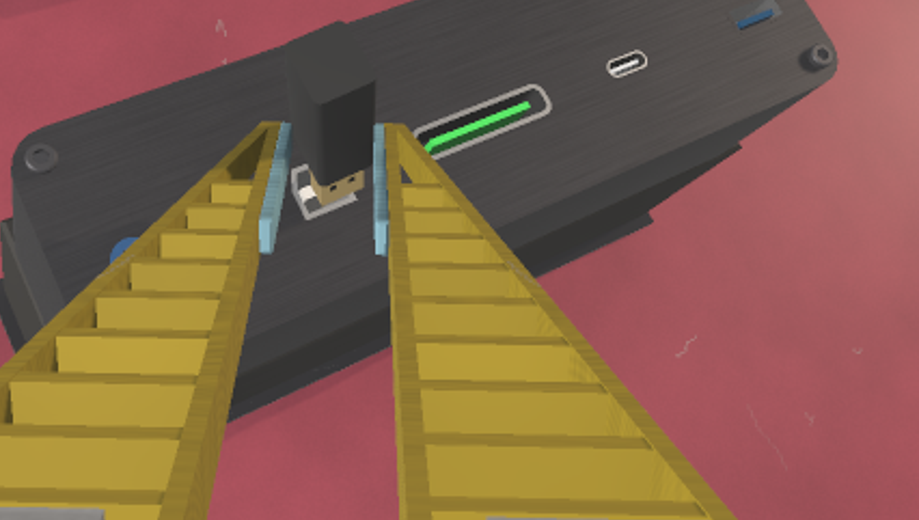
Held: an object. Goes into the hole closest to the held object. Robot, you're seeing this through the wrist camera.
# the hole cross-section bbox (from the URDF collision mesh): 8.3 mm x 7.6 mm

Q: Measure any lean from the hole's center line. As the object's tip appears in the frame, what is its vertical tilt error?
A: Tip tilted down
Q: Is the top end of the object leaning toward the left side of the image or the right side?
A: Left side
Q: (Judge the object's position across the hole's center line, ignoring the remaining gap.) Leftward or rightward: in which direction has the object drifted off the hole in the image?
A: Rightward
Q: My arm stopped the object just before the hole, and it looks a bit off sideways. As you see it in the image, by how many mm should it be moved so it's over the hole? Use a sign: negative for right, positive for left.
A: +1.6 mm
